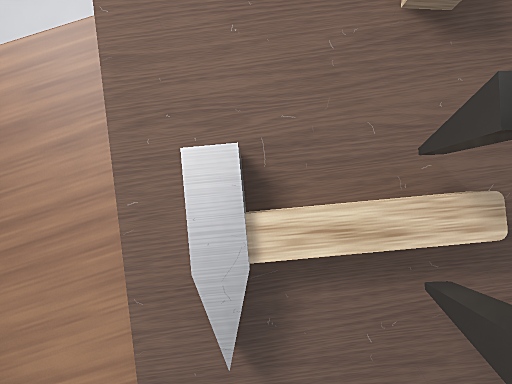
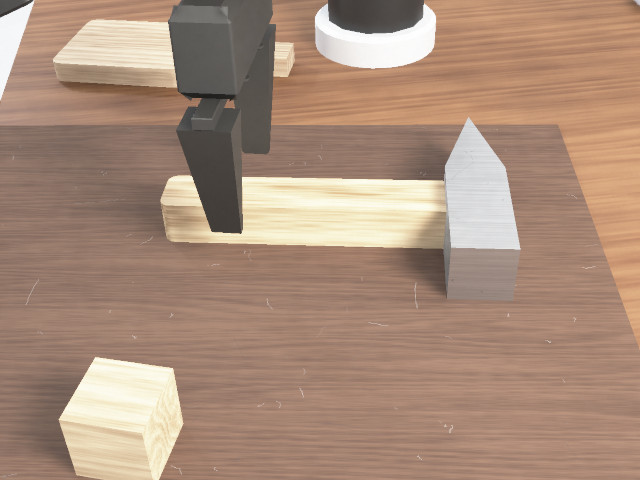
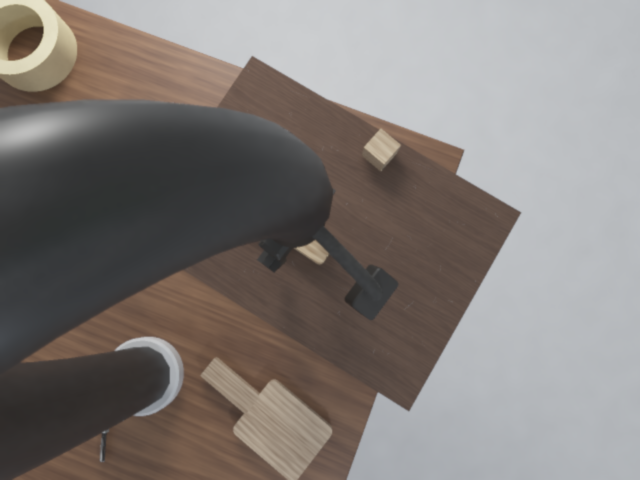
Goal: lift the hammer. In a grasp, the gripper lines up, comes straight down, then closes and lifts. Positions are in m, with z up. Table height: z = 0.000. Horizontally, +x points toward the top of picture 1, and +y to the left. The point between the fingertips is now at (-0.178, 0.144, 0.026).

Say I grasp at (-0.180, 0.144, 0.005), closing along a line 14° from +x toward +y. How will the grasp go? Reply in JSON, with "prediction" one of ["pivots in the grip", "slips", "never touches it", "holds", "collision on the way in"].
{"prediction": "pivots in the grip"}

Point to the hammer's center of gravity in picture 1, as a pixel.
(231, 231)
